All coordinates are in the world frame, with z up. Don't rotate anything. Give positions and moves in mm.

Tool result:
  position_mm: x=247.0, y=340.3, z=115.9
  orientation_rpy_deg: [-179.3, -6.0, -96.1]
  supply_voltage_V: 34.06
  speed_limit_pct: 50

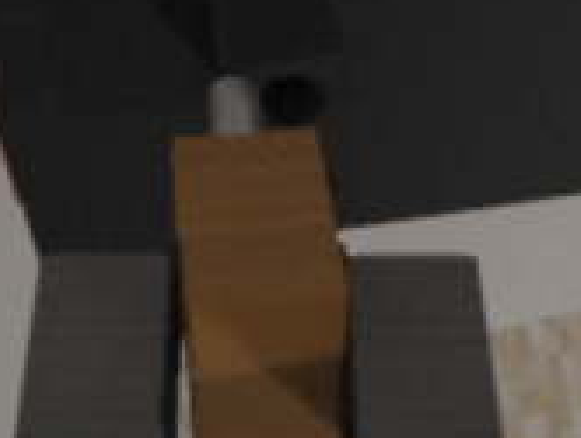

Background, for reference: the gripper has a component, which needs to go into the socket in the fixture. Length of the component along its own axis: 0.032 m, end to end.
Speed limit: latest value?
50%
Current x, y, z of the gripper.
x=247.0, y=340.3, z=115.9
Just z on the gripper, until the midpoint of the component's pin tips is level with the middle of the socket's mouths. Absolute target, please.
x=247.0, y=340.3, z=115.8
